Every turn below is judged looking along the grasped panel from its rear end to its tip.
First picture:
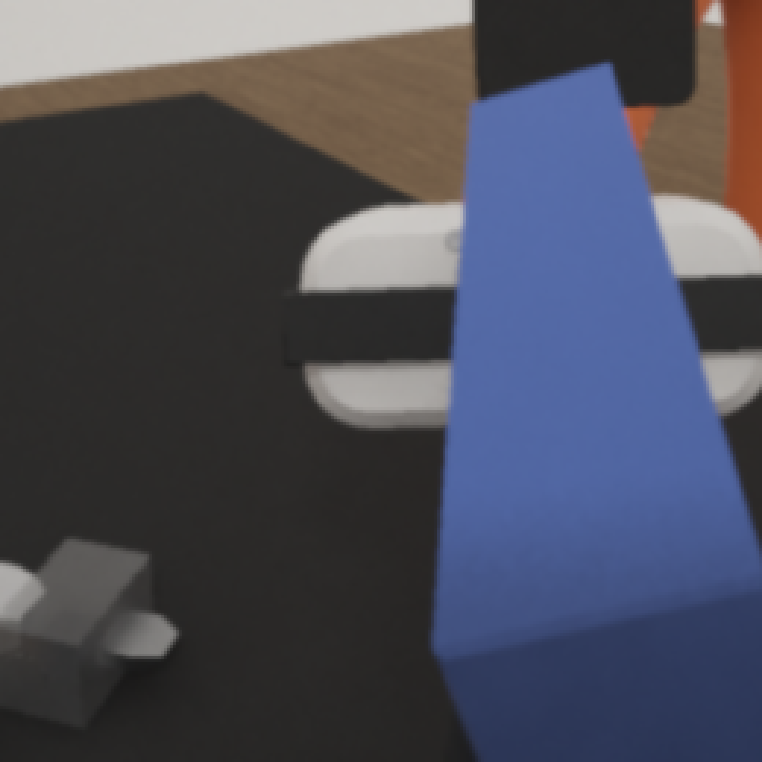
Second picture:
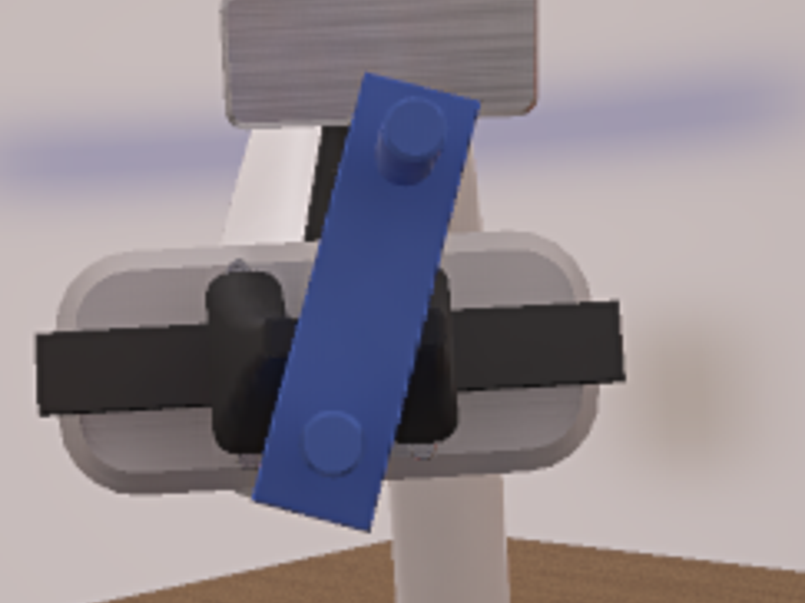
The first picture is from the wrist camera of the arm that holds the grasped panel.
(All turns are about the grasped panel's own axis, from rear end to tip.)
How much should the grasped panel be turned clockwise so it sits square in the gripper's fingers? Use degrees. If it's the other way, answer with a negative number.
18.3
